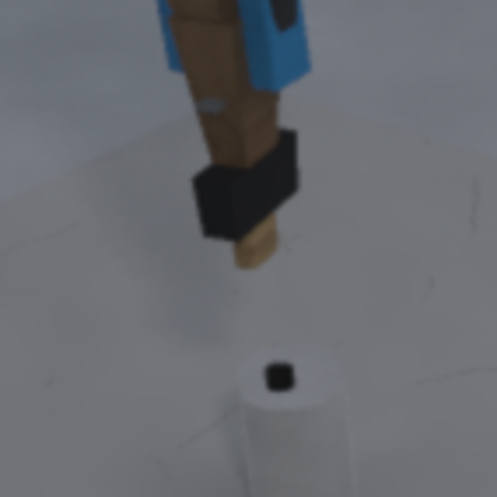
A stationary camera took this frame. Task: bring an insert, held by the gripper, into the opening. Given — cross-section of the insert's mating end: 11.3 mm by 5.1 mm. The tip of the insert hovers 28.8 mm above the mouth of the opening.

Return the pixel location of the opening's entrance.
(279, 377)
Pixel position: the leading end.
(257, 256)
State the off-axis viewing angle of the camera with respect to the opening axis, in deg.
60
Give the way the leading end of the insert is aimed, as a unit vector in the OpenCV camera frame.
[0.04, 0.88, 0.47]
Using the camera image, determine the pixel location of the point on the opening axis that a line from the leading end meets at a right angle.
(266, 245)
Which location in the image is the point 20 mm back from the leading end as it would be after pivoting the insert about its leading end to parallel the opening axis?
(246, 159)
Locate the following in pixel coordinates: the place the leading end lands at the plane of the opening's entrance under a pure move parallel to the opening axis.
(271, 388)
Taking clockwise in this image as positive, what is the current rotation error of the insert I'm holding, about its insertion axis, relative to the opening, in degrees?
+34°
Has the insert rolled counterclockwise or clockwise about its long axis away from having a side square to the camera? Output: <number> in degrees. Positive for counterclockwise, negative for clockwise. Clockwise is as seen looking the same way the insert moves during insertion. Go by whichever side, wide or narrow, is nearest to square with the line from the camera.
-33
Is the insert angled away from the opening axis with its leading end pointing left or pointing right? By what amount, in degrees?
1° right
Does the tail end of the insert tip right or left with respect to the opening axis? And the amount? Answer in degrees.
1° left
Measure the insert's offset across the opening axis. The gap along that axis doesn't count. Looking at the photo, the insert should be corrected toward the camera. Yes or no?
No
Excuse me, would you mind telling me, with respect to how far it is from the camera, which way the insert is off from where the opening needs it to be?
Too near the camera
